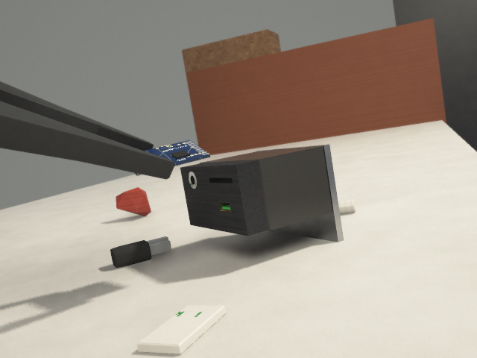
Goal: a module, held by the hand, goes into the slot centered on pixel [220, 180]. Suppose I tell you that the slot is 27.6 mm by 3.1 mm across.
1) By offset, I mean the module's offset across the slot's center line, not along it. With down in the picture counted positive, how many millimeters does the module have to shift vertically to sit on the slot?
20 mm
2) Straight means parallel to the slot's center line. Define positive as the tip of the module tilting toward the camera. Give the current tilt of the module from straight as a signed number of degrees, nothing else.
3
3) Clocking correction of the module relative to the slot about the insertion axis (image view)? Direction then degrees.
CCW 21 deg
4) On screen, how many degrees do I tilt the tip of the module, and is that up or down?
3°, down
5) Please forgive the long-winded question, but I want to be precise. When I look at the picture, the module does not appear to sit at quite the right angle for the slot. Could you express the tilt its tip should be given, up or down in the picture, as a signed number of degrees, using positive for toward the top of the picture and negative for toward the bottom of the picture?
-3°
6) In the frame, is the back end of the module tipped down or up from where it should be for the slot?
down
